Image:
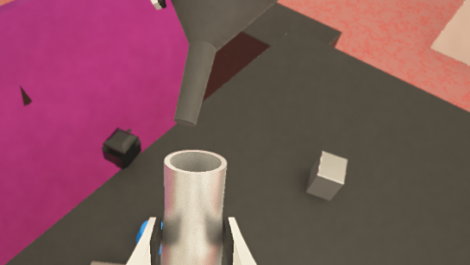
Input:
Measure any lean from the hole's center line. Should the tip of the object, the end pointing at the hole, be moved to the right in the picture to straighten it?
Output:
Yes

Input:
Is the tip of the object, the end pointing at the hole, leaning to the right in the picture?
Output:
No

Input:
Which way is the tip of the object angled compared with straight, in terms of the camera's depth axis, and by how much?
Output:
Toward the camera, 30°

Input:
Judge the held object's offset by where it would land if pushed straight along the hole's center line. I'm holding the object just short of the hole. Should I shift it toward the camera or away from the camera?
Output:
I should shift it toward the camera.

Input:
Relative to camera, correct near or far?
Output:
Near

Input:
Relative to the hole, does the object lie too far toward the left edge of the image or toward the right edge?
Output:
It lies too far toward the left edge.
